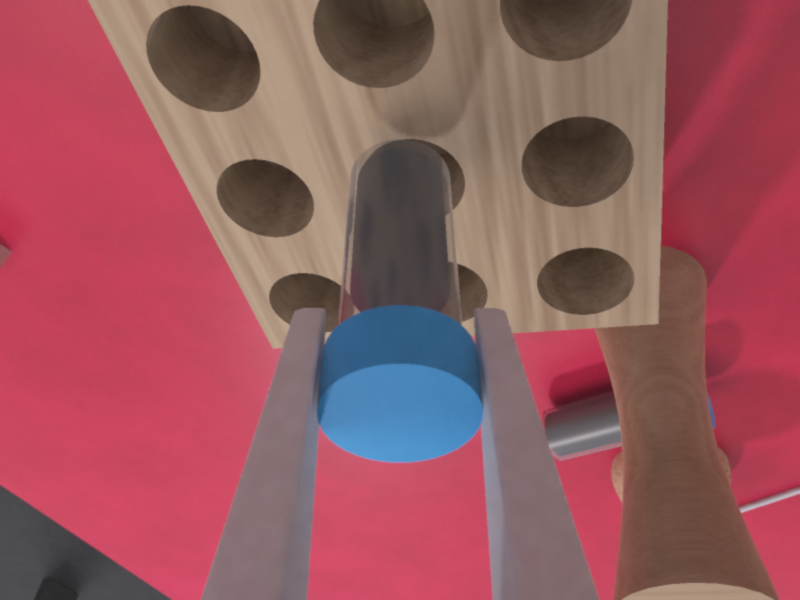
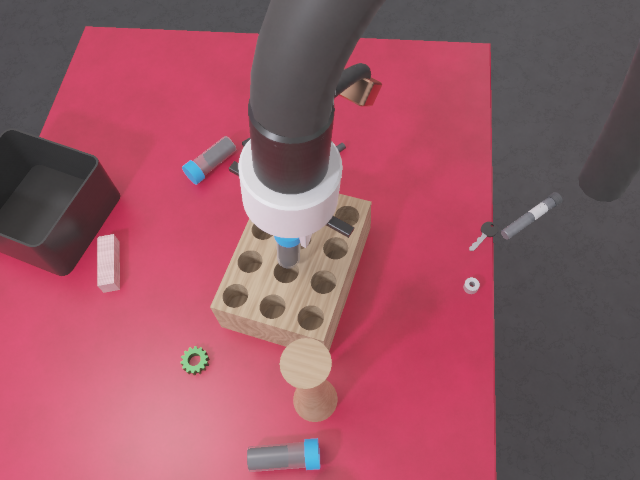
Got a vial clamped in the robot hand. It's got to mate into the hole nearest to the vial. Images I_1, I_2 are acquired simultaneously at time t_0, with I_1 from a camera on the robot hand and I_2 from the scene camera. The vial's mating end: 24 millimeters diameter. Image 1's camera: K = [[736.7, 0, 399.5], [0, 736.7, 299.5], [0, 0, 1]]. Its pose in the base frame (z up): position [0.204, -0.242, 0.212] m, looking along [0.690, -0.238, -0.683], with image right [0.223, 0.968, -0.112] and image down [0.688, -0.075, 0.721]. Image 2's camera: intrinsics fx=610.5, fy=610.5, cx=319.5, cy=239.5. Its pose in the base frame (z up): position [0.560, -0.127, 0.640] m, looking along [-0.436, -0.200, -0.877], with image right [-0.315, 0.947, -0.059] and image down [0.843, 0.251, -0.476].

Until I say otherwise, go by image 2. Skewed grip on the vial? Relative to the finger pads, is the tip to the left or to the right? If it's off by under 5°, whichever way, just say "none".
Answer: none

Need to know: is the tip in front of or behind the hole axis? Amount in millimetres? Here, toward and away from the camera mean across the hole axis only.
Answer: 8 mm behind

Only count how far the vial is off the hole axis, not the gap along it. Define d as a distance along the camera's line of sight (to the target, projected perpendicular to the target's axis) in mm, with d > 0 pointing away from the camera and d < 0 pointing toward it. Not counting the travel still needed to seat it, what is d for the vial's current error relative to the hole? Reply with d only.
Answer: 8

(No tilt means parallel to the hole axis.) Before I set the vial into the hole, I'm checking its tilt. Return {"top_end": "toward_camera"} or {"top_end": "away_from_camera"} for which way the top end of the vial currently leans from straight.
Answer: {"top_end": "toward_camera"}

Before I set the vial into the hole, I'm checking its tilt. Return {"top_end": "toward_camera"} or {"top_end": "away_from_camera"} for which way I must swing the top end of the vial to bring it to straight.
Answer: {"top_end": "away_from_camera"}

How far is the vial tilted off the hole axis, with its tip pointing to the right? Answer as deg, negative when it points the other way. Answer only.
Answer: -6
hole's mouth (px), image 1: (413, 183)
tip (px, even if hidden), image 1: (400, 179)
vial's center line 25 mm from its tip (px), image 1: (400, 248)
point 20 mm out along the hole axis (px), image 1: (404, 233)
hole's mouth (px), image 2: (286, 271)
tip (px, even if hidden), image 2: (288, 258)
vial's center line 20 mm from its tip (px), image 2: (288, 250)
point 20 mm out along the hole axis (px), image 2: (284, 263)
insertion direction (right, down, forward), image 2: [0.06, 0.48, 0.88]
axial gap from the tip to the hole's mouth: 12 mm
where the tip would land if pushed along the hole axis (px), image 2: (289, 263)
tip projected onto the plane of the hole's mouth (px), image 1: (405, 150)

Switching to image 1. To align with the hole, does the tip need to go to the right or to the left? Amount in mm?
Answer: 3 mm right

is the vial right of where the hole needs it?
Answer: no

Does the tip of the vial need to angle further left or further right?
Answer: Further right

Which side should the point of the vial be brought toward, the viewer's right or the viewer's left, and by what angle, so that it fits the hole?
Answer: The viewer's right, 6°
